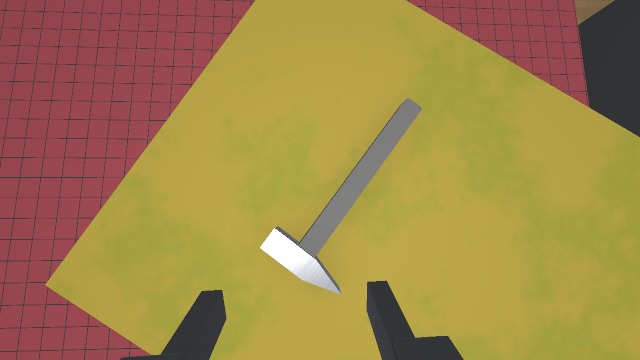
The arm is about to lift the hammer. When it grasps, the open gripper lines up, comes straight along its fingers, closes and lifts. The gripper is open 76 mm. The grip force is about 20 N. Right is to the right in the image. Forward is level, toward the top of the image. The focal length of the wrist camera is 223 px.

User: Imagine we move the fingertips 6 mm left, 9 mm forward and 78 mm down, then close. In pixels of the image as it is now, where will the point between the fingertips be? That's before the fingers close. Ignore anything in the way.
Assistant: (295, 251)

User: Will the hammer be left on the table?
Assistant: No
